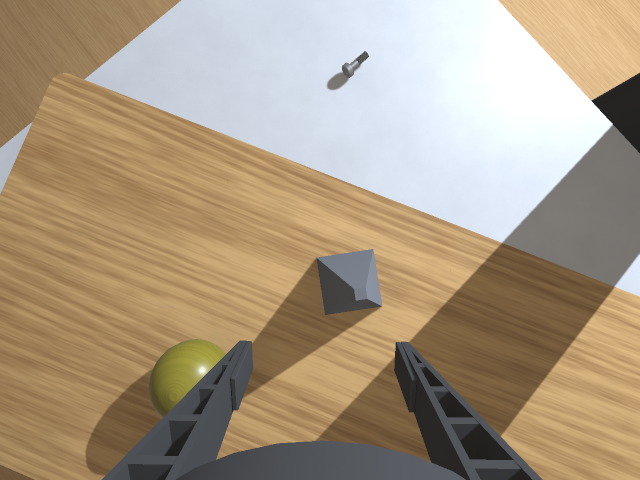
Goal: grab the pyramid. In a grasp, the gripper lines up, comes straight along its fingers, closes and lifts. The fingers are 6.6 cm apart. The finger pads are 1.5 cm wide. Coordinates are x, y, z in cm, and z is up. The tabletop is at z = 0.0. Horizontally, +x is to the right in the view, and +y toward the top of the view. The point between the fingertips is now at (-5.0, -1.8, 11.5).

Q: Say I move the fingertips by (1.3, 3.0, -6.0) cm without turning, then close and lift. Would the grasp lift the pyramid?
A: Yes.

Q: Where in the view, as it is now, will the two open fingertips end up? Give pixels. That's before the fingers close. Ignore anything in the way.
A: (293, 279) and (393, 279)

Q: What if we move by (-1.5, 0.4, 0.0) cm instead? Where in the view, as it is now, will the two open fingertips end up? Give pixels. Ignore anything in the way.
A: (220, 346) and (361, 347)

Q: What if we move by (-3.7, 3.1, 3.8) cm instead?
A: (122, 298) and (311, 299)

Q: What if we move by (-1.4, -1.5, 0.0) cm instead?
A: (222, 386) and (365, 387)

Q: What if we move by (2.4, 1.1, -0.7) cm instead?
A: (305, 328) and (441, 329)

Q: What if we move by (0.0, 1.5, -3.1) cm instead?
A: (265, 310) and (382, 310)

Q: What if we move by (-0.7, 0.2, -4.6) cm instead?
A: (258, 326) and (366, 327)

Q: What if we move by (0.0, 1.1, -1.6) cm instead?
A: (259, 323) and (387, 324)
